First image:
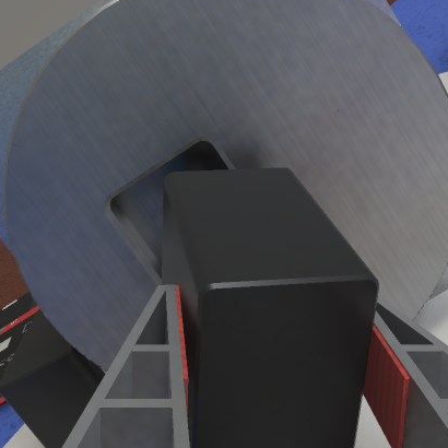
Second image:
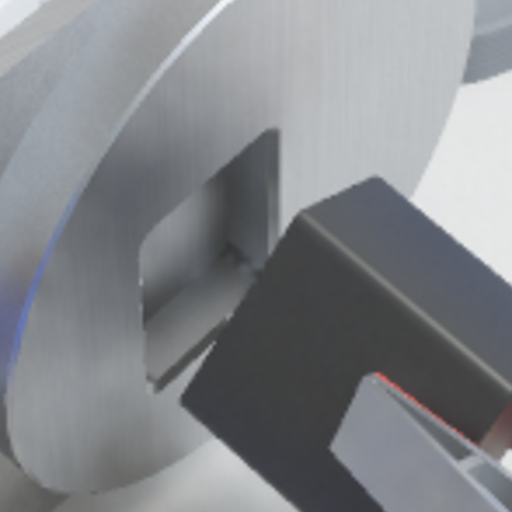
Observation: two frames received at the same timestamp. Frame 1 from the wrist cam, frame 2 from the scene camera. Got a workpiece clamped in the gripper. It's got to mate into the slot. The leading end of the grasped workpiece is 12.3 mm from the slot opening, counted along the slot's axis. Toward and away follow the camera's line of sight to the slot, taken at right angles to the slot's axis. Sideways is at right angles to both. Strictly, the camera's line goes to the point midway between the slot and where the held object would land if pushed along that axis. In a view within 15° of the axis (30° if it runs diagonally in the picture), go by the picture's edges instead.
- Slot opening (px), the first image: (203, 238)
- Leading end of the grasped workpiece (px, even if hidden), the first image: (224, 250)
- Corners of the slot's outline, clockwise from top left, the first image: (104, 204), (207, 137), (299, 272), (199, 333)
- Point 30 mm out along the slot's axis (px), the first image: (213, 286)
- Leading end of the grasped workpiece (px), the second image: (278, 286)
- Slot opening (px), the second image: (212, 263)
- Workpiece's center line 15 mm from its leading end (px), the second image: (337, 337)
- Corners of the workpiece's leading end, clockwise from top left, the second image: (297, 211), (377, 173), (260, 355), (176, 403)
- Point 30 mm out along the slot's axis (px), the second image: (331, 352)
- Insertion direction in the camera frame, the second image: [-0.73, -0.47, 0.49]
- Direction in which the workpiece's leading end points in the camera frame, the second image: [-0.73, -0.58, 0.35]
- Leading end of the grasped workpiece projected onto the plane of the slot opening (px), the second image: (230, 251)
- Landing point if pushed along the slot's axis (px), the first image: (219, 233)
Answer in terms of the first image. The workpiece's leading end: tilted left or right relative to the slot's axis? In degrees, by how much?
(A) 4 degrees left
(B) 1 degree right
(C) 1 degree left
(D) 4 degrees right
A
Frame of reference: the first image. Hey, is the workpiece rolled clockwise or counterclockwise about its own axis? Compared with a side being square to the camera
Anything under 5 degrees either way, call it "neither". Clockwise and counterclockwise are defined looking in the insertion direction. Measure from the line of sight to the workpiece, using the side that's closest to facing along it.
Clockwise
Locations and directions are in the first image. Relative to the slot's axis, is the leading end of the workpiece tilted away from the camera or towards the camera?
Towards
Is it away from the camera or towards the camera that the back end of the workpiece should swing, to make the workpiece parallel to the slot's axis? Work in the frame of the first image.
Towards
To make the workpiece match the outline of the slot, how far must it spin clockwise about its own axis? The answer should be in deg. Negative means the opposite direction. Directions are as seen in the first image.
-34
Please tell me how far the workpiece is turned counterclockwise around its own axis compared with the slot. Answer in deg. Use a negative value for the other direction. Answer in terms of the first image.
-34
